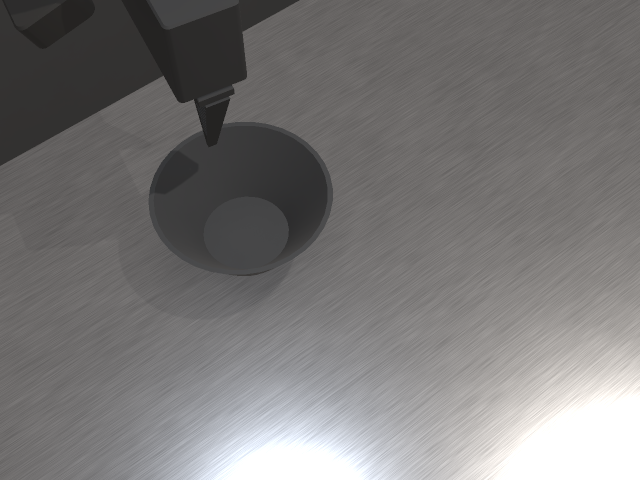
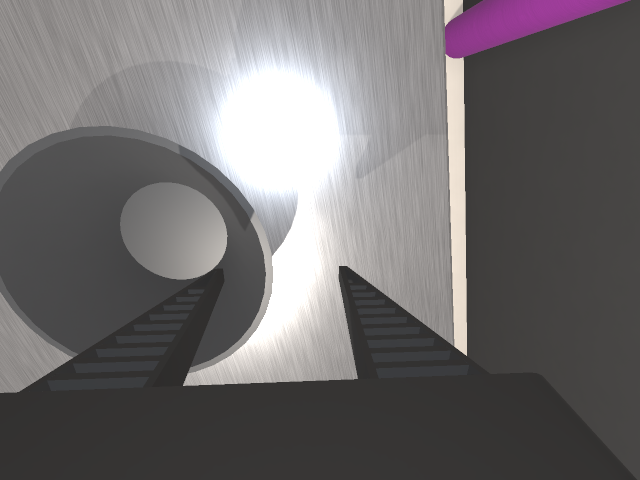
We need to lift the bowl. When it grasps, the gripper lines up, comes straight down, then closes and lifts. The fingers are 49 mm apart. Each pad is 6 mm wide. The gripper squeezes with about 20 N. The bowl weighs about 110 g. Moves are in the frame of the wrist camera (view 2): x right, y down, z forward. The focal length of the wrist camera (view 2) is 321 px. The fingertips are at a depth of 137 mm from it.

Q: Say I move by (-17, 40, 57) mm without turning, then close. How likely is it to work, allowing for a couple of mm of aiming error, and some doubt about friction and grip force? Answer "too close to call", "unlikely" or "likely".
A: unlikely

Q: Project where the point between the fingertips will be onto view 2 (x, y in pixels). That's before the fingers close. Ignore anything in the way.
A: (264, 329)

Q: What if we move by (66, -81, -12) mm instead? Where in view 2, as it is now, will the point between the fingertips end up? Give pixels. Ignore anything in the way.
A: (447, 68)

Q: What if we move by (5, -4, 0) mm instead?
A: (294, 263)

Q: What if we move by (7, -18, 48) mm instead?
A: (303, 233)

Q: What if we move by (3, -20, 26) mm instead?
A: (293, 228)

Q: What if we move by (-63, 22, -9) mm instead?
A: (122, 331)

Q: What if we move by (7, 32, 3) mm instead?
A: (298, 346)

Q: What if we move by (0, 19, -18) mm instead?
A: (276, 329)
